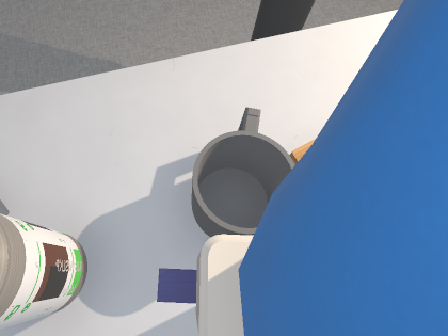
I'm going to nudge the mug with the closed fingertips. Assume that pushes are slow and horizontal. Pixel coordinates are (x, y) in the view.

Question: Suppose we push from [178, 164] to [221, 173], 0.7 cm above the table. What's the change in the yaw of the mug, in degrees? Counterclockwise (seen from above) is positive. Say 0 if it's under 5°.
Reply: -31
